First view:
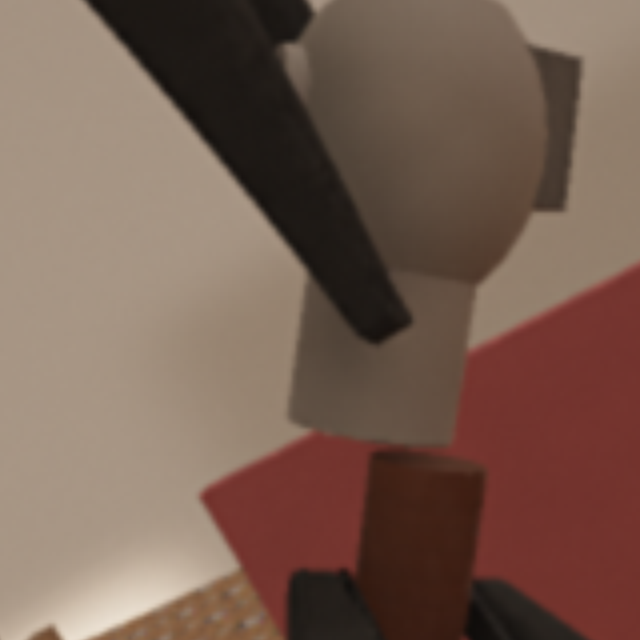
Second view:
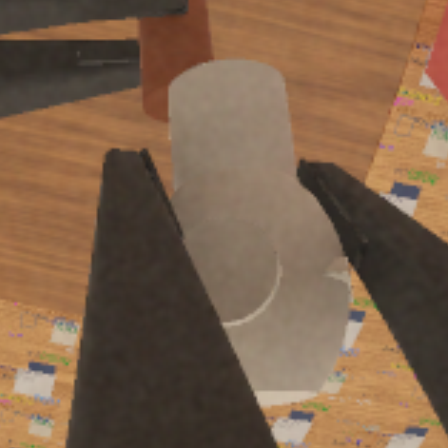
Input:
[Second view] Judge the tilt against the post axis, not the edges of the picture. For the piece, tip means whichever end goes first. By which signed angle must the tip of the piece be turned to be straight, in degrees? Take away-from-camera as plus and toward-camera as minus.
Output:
+3°

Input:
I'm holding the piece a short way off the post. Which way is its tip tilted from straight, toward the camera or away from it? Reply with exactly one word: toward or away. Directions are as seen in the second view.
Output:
toward

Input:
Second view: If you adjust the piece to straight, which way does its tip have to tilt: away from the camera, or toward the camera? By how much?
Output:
Away from the camera, 3 degrees

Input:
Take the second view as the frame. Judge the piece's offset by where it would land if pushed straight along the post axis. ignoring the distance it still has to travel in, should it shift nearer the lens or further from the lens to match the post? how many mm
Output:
further from the lens, 6.4 mm

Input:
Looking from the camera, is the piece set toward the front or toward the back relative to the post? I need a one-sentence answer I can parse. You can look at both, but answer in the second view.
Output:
It is set toward the front.

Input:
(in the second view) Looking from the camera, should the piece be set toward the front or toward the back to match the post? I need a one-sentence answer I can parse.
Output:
It should be set toward the back.

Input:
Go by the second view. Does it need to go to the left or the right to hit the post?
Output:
left
